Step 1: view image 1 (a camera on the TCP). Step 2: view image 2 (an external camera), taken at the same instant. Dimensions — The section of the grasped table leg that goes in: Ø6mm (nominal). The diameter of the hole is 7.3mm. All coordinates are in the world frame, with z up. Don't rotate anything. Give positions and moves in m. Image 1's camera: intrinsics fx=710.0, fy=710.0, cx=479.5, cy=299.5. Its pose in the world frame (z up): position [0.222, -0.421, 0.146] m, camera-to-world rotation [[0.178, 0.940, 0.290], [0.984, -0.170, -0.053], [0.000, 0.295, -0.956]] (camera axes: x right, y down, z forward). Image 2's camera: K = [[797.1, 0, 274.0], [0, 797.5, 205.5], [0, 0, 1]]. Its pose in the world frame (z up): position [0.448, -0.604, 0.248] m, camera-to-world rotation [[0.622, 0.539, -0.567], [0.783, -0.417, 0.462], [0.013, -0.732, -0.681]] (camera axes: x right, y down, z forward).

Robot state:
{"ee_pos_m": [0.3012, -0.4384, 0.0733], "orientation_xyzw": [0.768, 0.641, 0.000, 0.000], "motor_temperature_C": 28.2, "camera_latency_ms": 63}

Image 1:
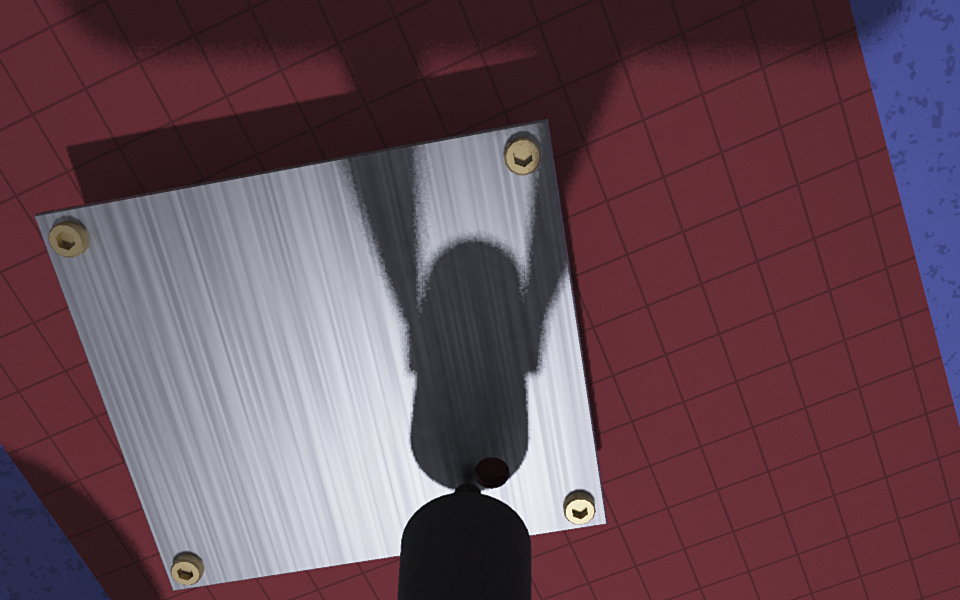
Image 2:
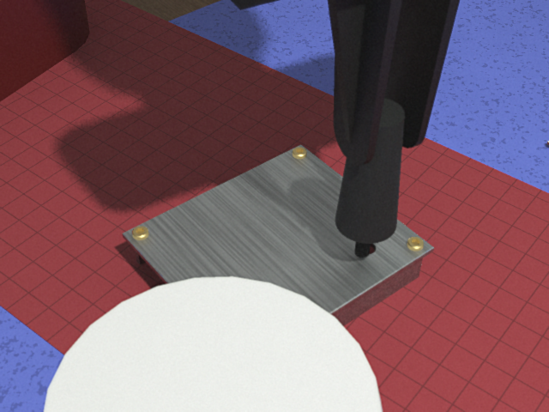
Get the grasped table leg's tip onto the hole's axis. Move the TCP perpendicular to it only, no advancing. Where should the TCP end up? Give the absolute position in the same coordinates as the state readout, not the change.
[0.2986, -0.4329, 0.0733]
